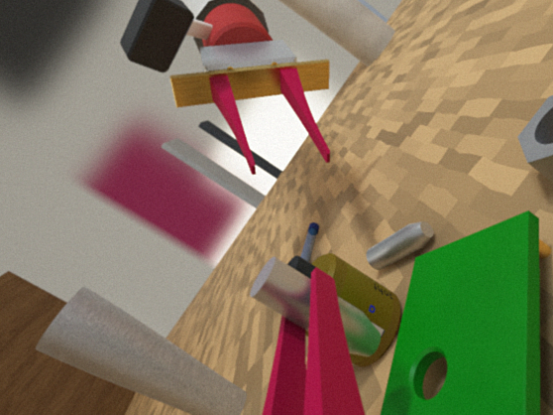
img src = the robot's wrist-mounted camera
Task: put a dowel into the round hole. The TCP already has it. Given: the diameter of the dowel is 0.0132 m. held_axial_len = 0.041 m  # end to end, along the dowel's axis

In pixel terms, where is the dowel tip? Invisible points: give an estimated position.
(372,343)
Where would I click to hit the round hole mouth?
(427,373)
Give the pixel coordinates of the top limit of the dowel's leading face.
(378,330)
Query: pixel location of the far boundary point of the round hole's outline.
(414,365)
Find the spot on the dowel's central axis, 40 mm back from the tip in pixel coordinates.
(264,277)
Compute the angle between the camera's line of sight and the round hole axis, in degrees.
53°
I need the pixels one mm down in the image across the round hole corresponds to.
3.3
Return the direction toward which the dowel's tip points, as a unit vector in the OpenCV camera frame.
[0.81, 0.55, 0.17]
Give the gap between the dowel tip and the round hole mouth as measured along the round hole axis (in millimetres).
20.2 mm
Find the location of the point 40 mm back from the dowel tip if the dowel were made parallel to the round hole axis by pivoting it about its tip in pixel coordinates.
(264,277)
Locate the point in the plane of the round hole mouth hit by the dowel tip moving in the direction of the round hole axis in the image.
(421,373)
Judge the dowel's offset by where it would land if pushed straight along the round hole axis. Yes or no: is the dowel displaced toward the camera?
No
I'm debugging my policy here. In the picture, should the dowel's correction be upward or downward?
Upward
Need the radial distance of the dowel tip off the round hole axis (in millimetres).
2.6 mm
